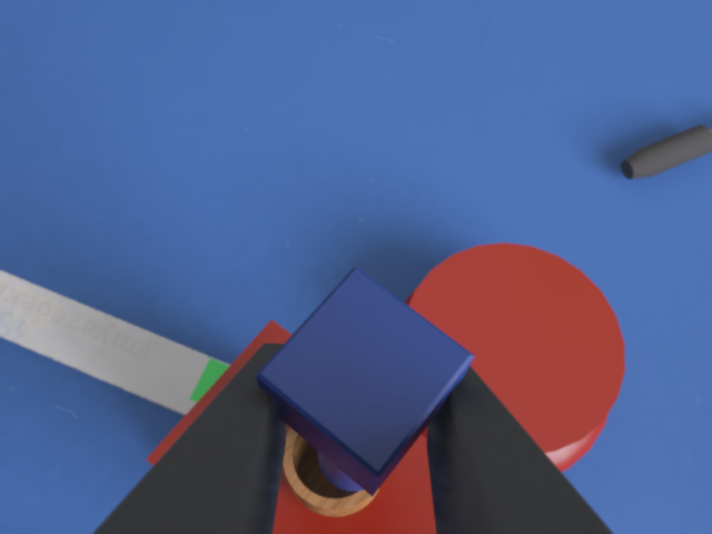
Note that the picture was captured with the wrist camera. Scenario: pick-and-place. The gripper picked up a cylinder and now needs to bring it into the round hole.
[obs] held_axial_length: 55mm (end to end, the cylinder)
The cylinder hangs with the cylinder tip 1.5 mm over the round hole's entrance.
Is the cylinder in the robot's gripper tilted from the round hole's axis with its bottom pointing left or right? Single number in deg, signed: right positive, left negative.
0

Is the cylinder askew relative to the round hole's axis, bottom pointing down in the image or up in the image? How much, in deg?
0°

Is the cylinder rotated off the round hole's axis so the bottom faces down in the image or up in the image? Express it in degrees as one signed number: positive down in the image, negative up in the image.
0

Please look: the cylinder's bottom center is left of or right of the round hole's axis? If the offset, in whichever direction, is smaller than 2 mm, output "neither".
Right

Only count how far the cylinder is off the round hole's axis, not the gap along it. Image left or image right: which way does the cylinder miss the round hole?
Image right

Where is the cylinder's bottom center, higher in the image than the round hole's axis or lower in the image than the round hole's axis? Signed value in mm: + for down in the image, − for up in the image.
0
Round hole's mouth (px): (335, 454)
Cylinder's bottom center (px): (354, 454)
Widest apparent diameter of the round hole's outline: 87 px
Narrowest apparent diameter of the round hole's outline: 85 px
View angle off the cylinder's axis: 11°
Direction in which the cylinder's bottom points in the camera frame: [-0.03, 0.42, 0.91]
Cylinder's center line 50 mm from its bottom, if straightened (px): (361, 377)
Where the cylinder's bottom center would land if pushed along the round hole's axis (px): (354, 455)
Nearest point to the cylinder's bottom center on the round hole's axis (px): (335, 452)
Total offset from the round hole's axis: 4 mm
